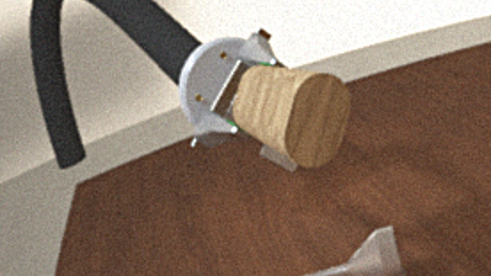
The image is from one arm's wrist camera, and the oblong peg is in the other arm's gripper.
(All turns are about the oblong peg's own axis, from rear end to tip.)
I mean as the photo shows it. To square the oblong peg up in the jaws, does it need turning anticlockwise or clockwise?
Clockwise
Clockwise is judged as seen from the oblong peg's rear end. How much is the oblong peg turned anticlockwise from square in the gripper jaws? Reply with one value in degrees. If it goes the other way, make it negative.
-15
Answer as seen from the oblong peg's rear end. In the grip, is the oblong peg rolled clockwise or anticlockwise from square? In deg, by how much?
Clockwise, 15°
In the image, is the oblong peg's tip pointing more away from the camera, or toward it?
Toward
